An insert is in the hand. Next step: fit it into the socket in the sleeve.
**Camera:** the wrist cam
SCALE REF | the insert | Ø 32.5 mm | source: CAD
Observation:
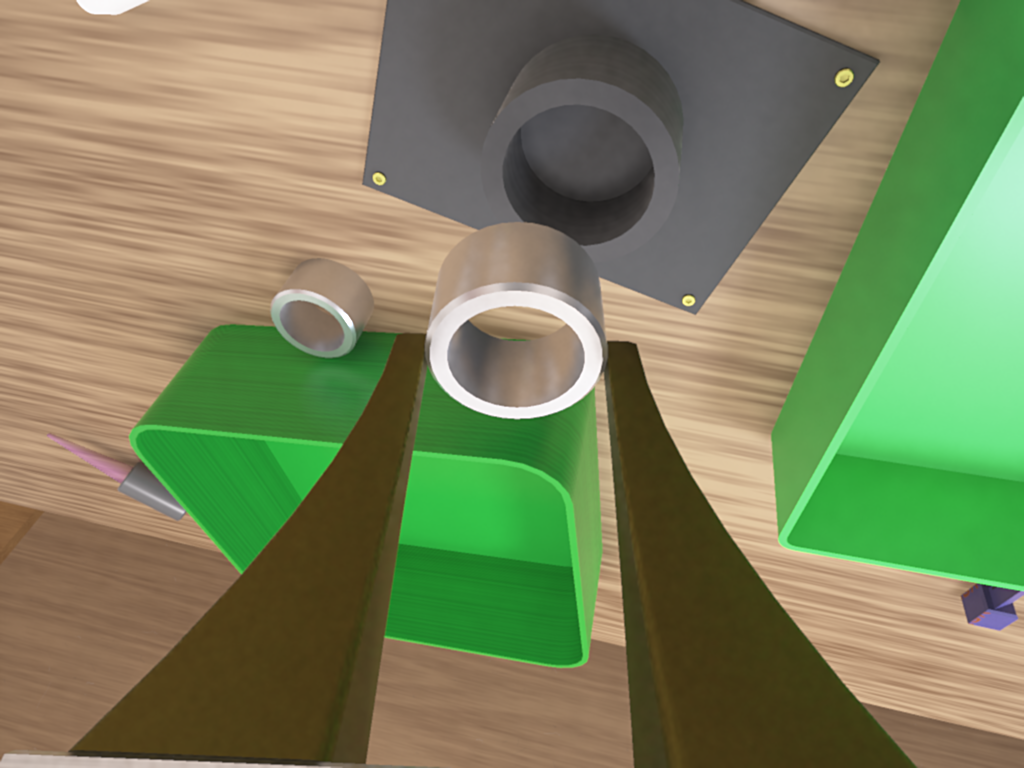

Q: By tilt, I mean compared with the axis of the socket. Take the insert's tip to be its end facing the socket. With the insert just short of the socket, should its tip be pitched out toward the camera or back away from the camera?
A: Out toward the camera
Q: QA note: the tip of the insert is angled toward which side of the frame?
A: Left
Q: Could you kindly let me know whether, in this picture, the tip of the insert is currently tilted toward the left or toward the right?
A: The tip is tilted toward the left.
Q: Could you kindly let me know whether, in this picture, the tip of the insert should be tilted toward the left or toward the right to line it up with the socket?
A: The tip should be tilted toward the right.
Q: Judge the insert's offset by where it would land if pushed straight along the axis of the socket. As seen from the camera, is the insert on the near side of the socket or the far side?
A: far
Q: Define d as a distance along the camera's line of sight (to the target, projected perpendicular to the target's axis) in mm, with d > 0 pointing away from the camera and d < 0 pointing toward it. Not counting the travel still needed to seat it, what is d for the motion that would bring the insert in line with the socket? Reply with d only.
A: -1.1
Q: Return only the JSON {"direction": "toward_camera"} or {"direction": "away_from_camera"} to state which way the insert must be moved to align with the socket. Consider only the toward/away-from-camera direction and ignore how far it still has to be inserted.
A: {"direction": "toward_camera"}
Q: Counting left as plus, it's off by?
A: 4.9 mm
